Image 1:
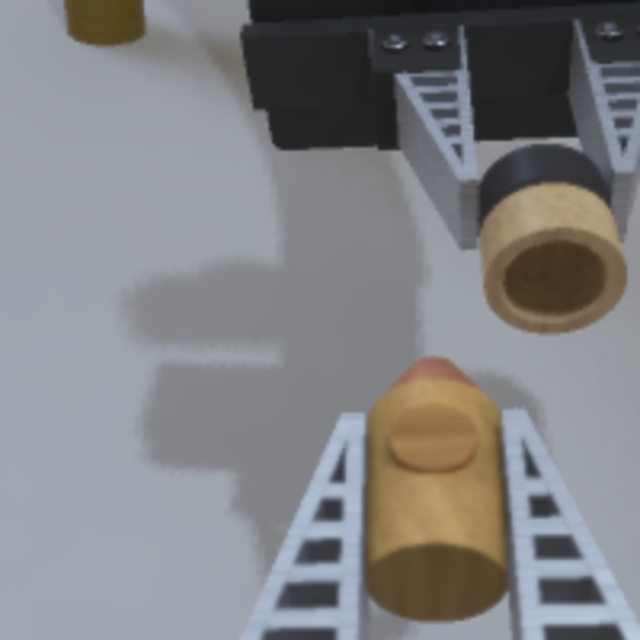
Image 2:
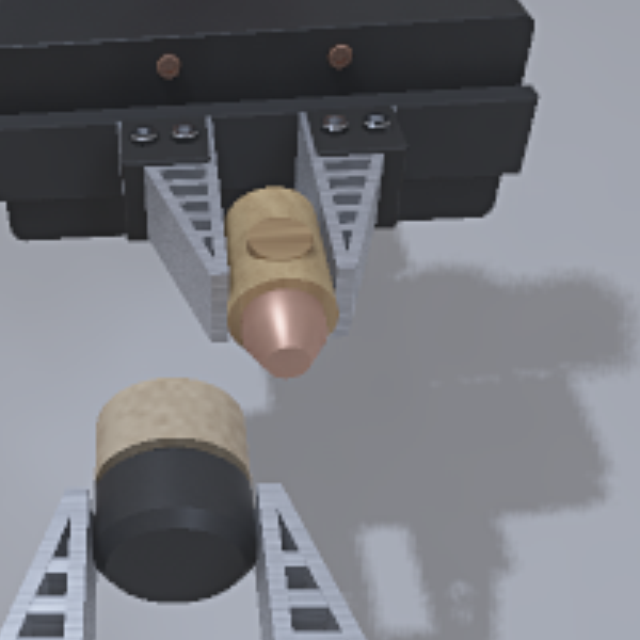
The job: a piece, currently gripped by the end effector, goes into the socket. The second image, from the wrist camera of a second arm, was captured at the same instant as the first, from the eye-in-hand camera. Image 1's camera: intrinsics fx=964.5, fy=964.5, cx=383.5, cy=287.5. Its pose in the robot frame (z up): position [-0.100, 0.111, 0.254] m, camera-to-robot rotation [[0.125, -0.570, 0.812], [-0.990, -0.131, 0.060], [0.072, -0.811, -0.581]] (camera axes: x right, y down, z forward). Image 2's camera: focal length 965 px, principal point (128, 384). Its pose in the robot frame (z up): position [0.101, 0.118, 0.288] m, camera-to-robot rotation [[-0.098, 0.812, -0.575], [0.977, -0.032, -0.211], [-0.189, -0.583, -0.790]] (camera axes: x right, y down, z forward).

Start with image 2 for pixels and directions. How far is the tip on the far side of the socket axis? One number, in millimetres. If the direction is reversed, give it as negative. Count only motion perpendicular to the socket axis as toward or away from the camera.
4.6

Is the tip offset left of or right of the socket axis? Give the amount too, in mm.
18.9 mm right

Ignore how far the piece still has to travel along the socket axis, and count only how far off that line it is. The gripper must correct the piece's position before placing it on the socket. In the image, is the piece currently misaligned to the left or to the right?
To the right

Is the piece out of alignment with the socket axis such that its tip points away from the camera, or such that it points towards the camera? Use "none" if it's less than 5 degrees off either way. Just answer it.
none
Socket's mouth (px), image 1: (555, 283)
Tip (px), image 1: (433, 374)
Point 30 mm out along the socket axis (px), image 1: (581, 435)
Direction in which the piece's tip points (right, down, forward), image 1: [0.03, -0.65, 0.76]
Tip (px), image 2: (288, 363)
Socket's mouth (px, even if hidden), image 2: (170, 428)
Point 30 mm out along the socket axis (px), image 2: (166, 292)
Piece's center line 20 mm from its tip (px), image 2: (277, 278)
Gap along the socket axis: 15.3 mm
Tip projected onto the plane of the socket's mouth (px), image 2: (299, 436)
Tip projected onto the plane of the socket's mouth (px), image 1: (431, 302)

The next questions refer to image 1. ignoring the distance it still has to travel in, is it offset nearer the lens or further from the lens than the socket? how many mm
further from the lens, 1.4 mm
